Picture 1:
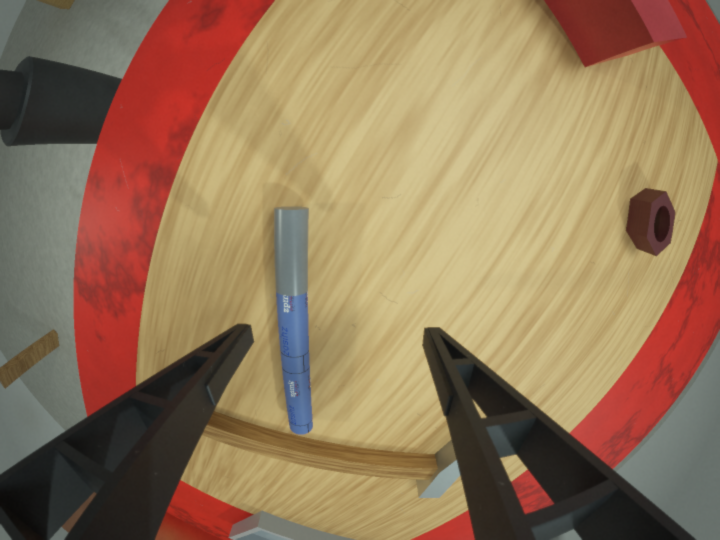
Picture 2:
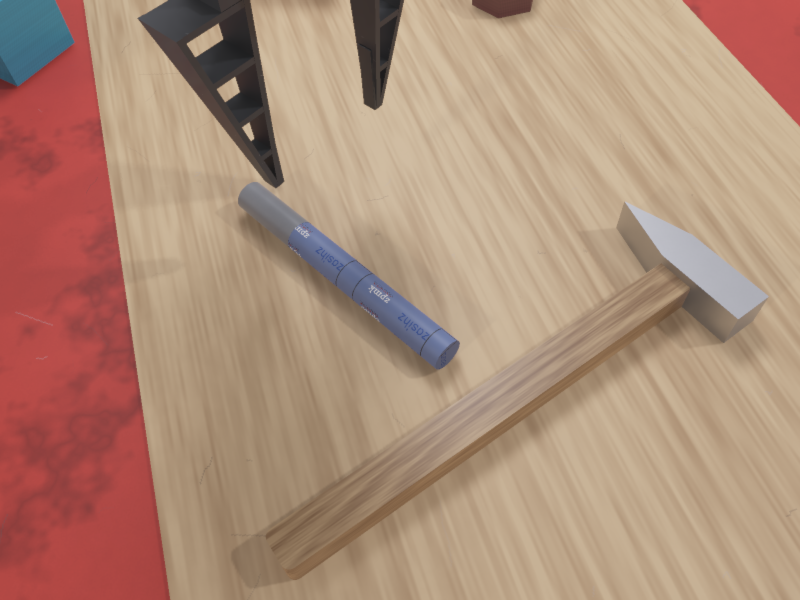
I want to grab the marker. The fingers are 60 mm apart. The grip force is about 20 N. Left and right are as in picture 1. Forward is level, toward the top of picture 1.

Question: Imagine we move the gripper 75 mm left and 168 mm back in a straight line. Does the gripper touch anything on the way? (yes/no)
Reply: no
